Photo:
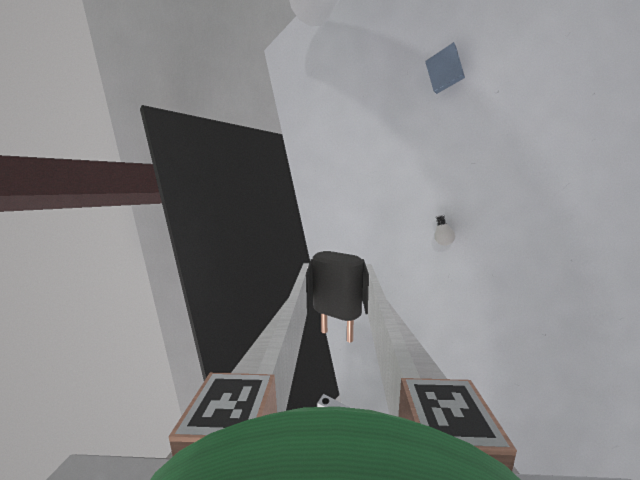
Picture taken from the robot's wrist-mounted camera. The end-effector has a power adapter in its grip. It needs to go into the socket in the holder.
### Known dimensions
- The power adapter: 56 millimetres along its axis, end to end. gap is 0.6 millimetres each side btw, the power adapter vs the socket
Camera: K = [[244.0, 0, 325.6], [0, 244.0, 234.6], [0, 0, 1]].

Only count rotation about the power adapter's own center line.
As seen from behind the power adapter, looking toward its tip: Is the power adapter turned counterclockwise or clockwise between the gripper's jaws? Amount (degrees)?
Clockwise, 28°

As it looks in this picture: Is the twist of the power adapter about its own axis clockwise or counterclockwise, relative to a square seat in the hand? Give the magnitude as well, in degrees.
Clockwise, 28°

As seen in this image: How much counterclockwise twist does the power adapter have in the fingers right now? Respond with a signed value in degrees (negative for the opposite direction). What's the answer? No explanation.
-28
